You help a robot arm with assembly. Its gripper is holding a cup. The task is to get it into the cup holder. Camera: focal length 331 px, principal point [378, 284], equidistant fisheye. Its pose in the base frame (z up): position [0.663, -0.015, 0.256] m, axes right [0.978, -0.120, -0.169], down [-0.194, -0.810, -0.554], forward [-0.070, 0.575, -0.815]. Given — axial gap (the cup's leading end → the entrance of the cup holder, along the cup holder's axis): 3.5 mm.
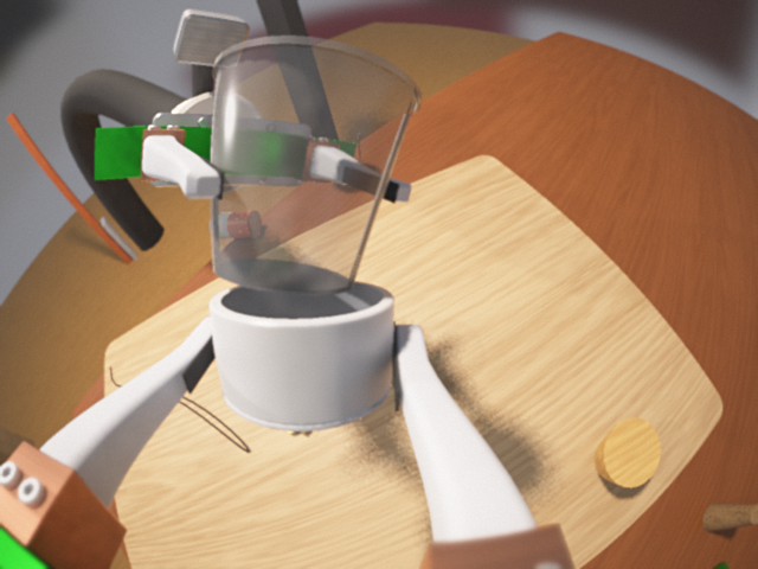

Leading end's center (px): [283, 275]
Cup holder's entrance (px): [301, 294]
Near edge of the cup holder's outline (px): [305, 319]
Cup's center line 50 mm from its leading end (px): [312, 105]
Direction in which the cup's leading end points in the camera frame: [-0.17, 0.97, 0.19]
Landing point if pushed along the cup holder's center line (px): [284, 286]
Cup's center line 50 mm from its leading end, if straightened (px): [286, 104]

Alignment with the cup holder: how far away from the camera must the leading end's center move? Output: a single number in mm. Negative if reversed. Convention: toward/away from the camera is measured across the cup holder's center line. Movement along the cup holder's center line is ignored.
-10.2

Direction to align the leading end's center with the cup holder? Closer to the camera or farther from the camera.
Closer

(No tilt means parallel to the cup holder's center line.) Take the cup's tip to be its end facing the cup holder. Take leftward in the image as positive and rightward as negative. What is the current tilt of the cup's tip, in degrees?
8°

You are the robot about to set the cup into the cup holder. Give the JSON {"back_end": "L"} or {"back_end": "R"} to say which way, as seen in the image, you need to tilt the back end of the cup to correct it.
{"back_end": "L"}

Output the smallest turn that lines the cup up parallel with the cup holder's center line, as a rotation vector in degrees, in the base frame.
[1, -6, 6]

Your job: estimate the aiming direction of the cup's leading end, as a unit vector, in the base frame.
[-0.37, -0.65, -0.66]

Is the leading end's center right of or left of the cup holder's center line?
Left
